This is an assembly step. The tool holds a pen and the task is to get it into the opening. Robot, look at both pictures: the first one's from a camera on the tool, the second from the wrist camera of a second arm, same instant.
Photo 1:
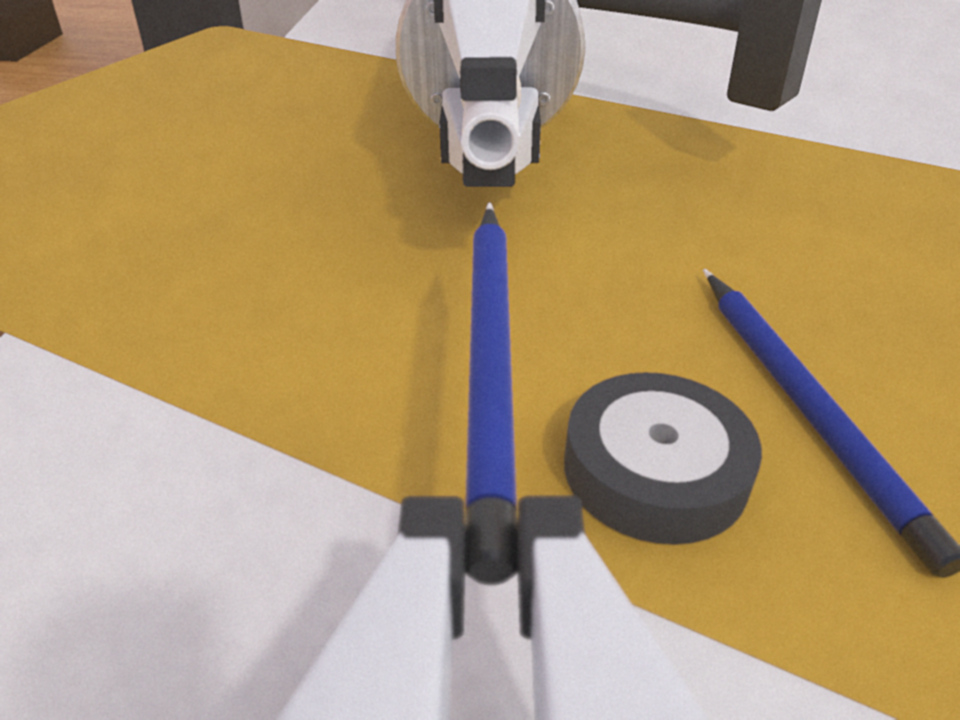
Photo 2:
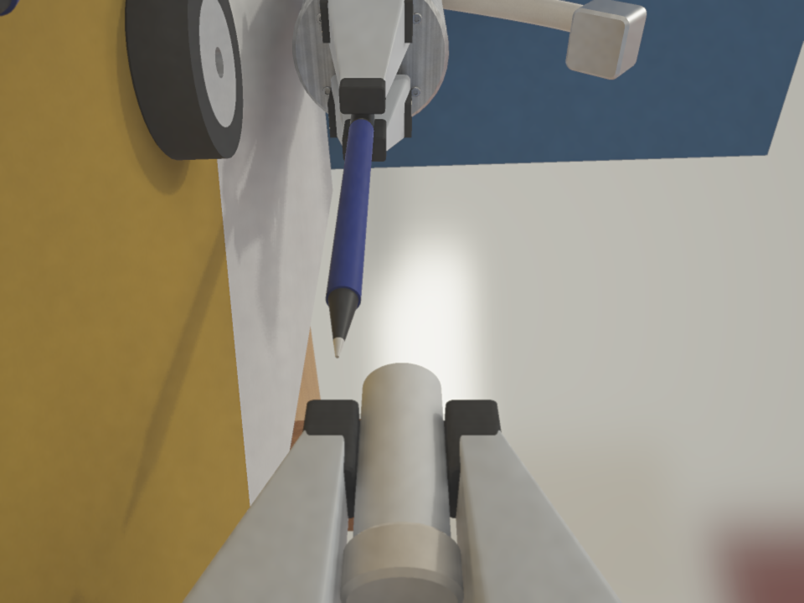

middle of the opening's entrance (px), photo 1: [490, 142]
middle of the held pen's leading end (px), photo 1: [489, 204]
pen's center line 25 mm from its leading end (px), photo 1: [489, 246]
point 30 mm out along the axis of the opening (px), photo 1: [489, 186]
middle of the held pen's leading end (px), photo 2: [337, 356]
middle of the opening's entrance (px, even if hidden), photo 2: [401, 389]
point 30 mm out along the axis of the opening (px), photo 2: [401, 302]
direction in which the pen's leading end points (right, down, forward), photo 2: [0.00, 0.65, -0.76]
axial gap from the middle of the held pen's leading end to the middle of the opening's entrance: 10 mm
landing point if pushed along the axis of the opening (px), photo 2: [333, 389]
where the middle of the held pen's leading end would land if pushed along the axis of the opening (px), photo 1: [489, 189]
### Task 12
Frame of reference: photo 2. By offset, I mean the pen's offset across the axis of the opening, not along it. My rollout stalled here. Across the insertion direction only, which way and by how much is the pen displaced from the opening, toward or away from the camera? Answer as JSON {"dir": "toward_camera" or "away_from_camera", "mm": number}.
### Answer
{"dir": "away_from_camera", "mm": 1}
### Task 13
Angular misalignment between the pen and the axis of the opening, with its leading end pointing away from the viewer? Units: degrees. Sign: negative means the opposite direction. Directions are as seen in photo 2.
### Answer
+0.5
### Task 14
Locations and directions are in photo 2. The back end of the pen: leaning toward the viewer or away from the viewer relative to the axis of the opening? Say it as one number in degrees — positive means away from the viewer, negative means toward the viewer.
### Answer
-0.5
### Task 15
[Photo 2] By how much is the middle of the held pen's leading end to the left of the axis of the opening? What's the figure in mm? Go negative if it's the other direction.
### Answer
+15
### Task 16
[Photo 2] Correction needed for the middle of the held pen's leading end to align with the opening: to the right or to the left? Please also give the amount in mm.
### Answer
15 mm right
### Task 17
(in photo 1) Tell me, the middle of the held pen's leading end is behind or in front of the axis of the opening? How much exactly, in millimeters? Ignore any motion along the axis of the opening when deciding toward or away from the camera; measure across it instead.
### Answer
15 mm behind
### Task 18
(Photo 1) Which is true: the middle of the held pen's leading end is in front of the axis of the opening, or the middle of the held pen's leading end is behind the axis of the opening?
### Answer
behind
